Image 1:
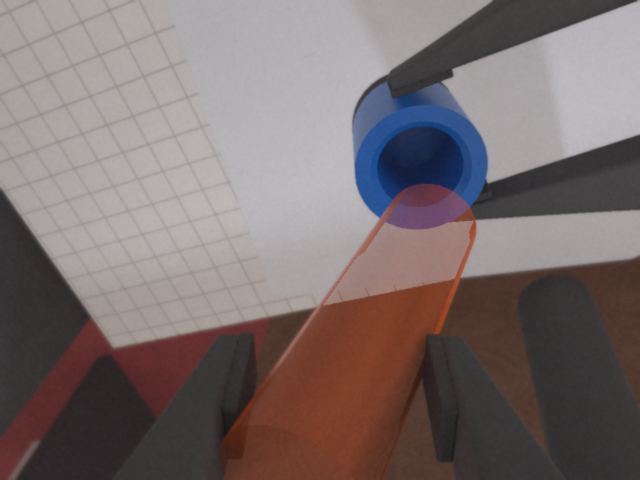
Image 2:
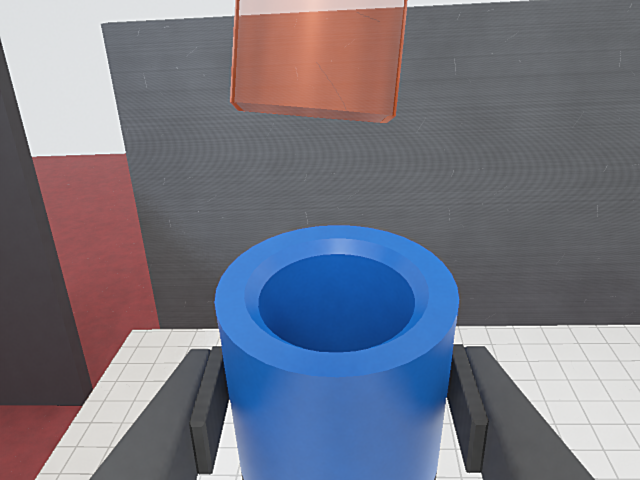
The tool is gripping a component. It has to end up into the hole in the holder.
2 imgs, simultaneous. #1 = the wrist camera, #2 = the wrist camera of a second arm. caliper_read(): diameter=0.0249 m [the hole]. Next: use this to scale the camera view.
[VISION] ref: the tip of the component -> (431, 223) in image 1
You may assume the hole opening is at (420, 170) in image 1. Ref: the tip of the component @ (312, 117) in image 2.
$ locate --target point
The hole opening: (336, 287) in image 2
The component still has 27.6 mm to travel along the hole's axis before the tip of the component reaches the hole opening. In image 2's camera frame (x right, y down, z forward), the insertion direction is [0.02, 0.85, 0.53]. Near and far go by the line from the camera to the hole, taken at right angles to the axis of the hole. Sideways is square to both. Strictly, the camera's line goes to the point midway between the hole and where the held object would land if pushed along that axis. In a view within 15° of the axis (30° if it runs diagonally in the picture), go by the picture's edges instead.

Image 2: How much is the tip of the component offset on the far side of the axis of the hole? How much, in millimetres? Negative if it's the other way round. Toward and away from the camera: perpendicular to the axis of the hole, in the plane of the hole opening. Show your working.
Image 2: tip at (312, 117), hole at (336, 287)
Image 1: tip at (431, 223), hole at (420, 170)
Let g be the gap along the axis, d the offset away from image 2's camera, and s the offset to the right in image 2
s ≈ -2.8 mm
In image 2 it looks 23.0 mm out along the axis: 0.79 g + 0.61 d + 0.01 s = 23.0
In image 1 it looks -1.8 mm across the axis (right is positive): -1.0 d - 0.04 s = -1.8
Solving: g = 27.7 mm, d = 1.9 mm
=> +1.9
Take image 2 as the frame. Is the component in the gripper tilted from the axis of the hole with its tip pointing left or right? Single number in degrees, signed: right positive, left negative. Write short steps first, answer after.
Tip at (312, 117)
10 mm back along its center line: (318, 40)
If it were straight, that would be at (310, 41)
The difference has a component of 8.2 px right
At about 7.74 px/mm, that's 8.2 / 7.74 = 1.1 mm
Its rear end leans asin(1.1 / 10) = 6° that way, so its tip points left
=> -6
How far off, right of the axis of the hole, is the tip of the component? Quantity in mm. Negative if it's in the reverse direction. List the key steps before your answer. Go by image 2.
Tip at (312, 117), hole at (336, 287)
Gap along the axis ≈ 27.6 mm
Pushed straight in, it lands at (318, 280)
Its miss has a component of 17.8 px left
Scale that way ≈ 6.28 px/mm
Offset = 17.8 / 6.28 = 2.8 mm
=> -2.8
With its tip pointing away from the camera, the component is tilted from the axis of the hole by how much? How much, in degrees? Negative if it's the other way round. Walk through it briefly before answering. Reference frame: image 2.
If it were straight, the component would be seen about 69° from end-on
It's seen about 90° from end-on
Its rear end leans 90 - 69 = 21° away from the camera, so its tip points towards the camera
=> -21
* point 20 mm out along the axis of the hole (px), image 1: (430, 198)
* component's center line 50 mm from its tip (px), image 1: (363, 351)
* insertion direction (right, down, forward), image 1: [0.03, -0.45, 0.89]
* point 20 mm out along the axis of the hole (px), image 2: (334, 173)
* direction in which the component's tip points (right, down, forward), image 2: [-0.08, 0.98, 0.19]
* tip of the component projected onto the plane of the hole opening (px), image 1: (417, 181)
